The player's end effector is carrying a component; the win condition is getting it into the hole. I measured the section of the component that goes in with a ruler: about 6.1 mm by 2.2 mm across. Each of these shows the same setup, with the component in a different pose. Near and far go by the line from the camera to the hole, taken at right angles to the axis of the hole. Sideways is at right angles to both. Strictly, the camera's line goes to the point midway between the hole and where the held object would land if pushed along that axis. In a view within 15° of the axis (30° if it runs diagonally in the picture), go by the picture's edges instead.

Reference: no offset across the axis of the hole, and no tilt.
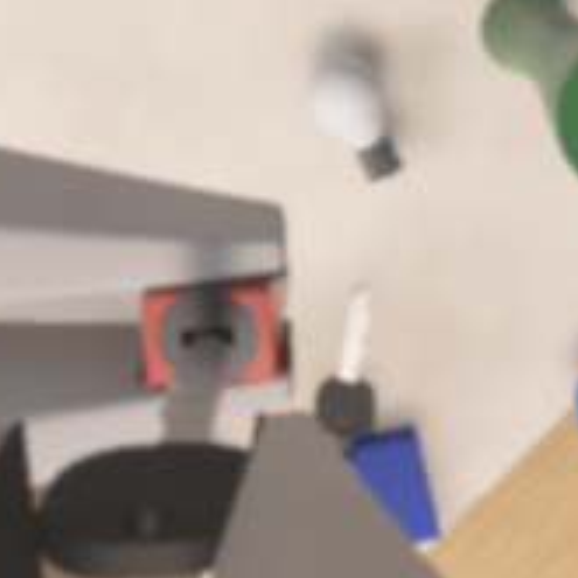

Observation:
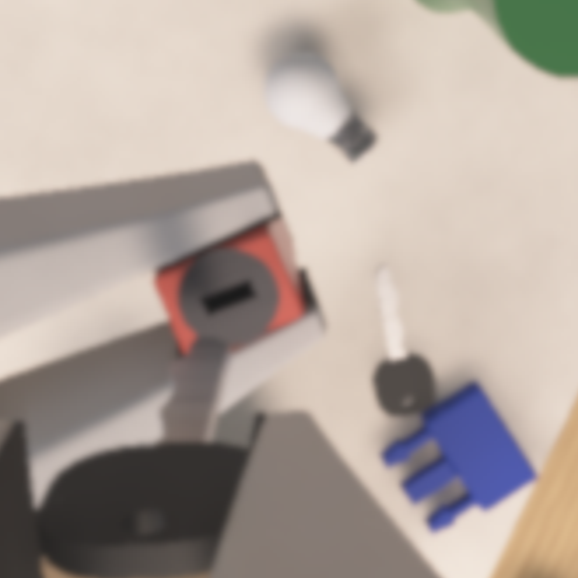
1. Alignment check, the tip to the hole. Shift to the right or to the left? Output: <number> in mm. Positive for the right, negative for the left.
2.3
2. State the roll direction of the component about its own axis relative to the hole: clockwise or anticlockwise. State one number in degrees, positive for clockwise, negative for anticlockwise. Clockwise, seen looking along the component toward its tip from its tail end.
18
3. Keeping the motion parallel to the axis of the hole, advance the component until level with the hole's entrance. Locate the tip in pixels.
(207,327)

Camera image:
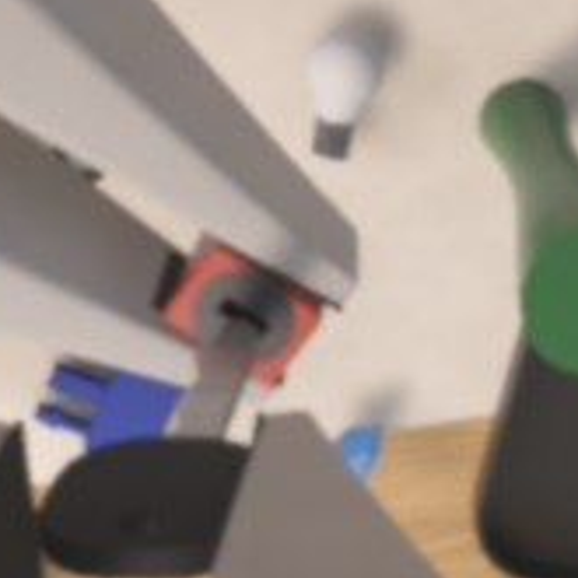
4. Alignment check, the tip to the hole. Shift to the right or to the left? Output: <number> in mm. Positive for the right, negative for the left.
0.4
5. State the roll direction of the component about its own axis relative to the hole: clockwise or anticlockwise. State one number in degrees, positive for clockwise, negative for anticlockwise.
-38
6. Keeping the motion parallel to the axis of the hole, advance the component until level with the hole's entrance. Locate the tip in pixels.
(237,326)

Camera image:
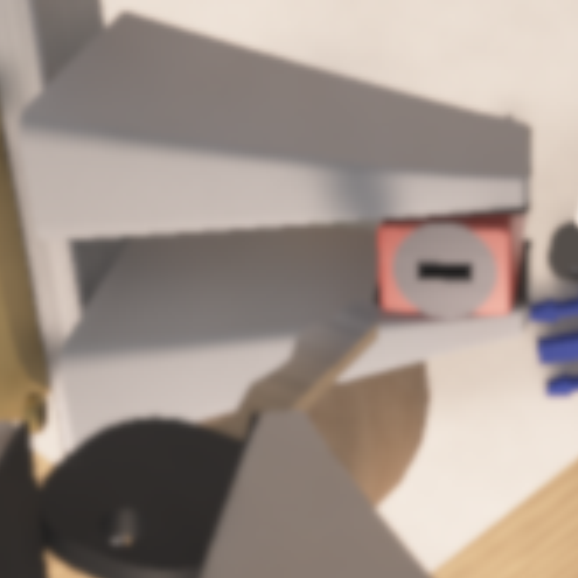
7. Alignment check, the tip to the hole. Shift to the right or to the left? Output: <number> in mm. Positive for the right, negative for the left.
7.0
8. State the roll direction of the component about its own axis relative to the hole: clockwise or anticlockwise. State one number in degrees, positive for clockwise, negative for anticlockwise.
9
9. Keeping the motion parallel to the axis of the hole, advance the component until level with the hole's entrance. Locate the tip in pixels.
(379,274)

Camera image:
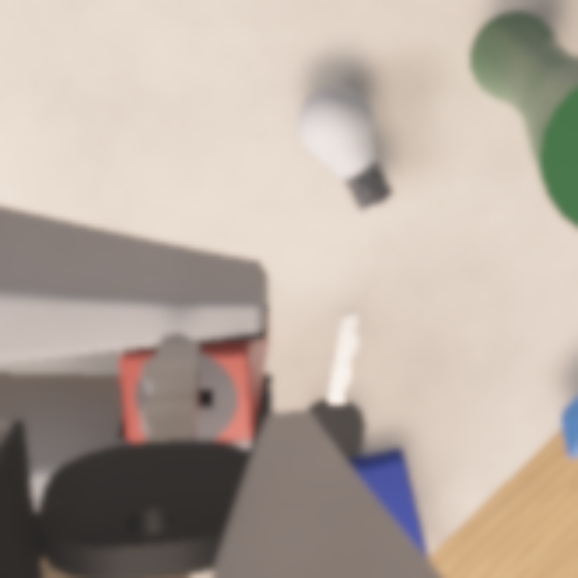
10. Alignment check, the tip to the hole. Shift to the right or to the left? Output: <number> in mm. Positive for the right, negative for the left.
3.5
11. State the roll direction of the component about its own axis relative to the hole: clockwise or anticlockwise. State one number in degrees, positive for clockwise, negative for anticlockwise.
0
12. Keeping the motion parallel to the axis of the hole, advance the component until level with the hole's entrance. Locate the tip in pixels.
(176,334)

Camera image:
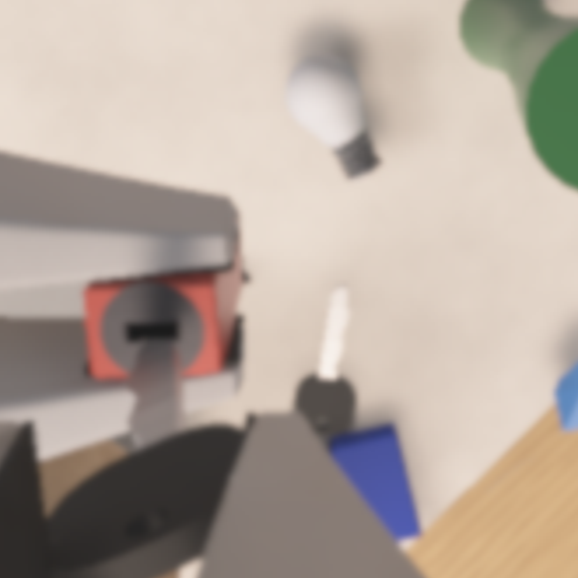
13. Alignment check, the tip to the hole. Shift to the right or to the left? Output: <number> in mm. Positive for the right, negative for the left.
-0.7
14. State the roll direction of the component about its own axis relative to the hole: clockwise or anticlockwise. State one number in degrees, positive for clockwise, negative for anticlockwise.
-21
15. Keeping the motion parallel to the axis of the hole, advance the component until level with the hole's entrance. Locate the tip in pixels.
(154,344)

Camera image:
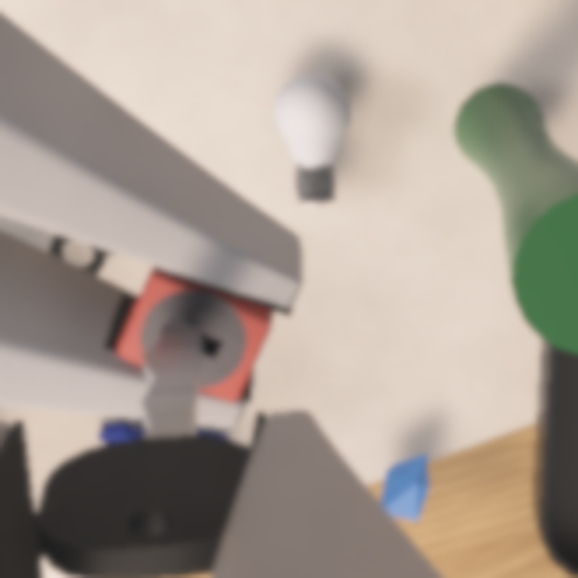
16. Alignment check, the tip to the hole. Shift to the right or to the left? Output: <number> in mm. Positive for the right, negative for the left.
2.4
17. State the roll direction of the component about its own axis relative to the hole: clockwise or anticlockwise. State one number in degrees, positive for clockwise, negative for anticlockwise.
-26
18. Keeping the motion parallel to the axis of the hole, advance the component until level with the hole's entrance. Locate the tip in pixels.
(174,329)
